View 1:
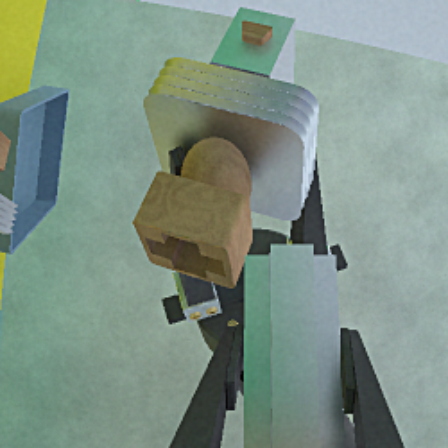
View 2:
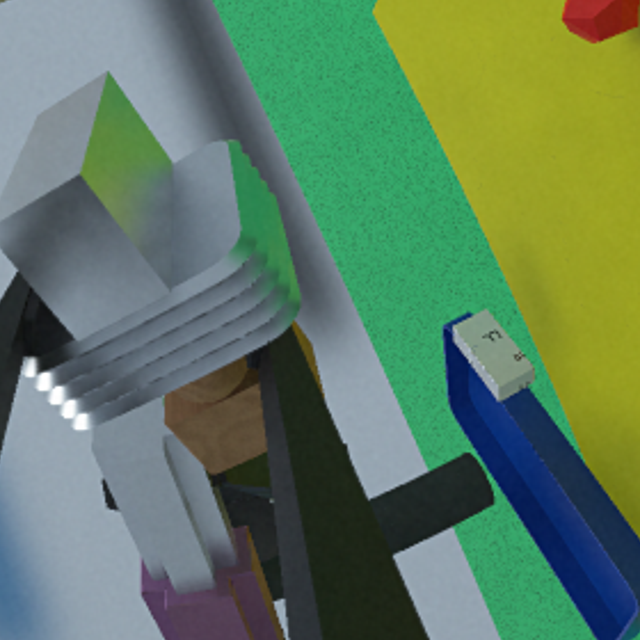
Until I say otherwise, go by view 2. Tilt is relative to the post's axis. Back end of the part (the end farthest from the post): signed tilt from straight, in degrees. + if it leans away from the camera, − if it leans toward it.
3.5°
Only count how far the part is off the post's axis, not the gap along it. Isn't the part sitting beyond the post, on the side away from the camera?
No
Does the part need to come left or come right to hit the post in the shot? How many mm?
Left, 28.6 mm
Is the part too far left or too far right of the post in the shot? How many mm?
Right, 28.6 mm
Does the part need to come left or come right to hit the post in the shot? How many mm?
Left, 28.6 mm
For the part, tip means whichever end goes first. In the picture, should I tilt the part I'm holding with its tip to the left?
Yes
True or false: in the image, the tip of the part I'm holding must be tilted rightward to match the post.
False
